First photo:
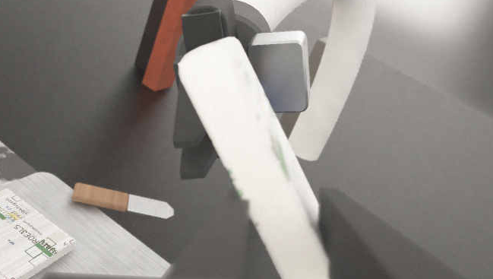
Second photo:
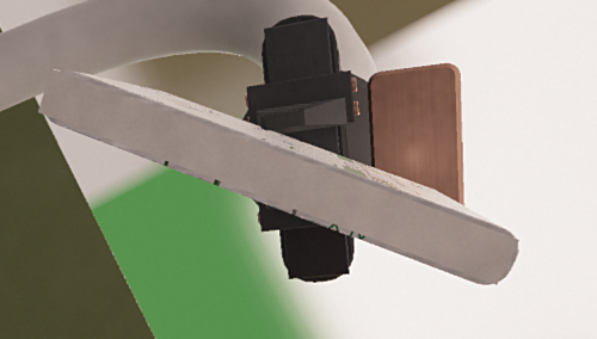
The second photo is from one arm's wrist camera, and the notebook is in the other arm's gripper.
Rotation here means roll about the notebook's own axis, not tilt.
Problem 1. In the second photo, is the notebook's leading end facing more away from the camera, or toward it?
Toward
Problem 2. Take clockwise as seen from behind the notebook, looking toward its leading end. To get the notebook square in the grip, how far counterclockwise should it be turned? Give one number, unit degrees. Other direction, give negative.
-27.5
